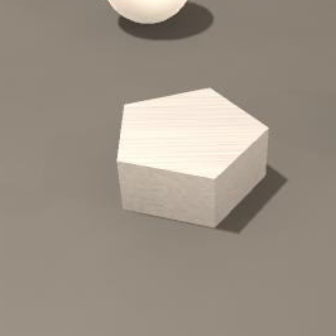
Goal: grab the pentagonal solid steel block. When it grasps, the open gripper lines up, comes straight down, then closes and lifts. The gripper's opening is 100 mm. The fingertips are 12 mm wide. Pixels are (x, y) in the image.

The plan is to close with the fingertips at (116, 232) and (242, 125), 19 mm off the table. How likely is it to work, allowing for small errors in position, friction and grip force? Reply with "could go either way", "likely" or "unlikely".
could go either way
